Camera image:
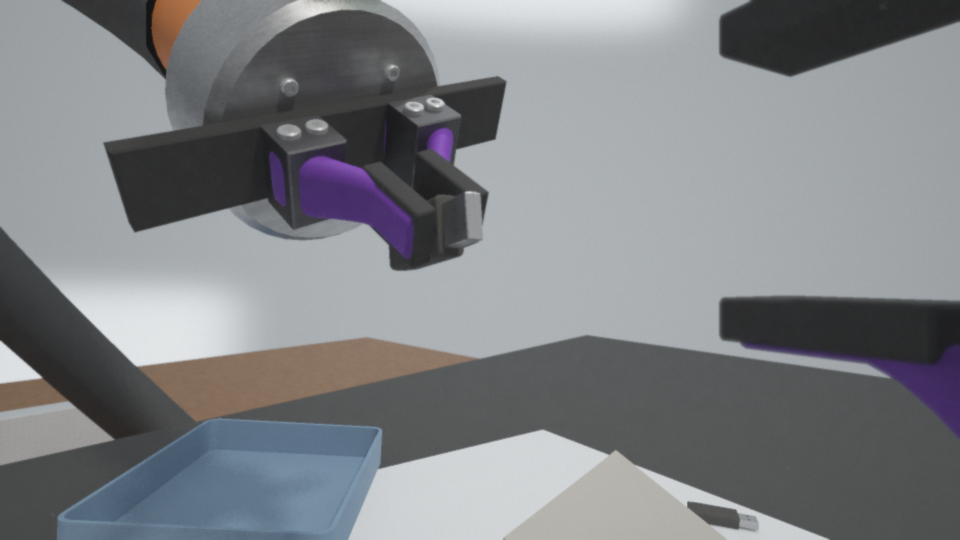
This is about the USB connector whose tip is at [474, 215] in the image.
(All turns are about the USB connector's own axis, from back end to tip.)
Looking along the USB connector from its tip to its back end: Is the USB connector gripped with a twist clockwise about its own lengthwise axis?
yes
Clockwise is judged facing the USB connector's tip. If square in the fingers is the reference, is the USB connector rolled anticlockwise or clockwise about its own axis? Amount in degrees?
clockwise, 19.7°
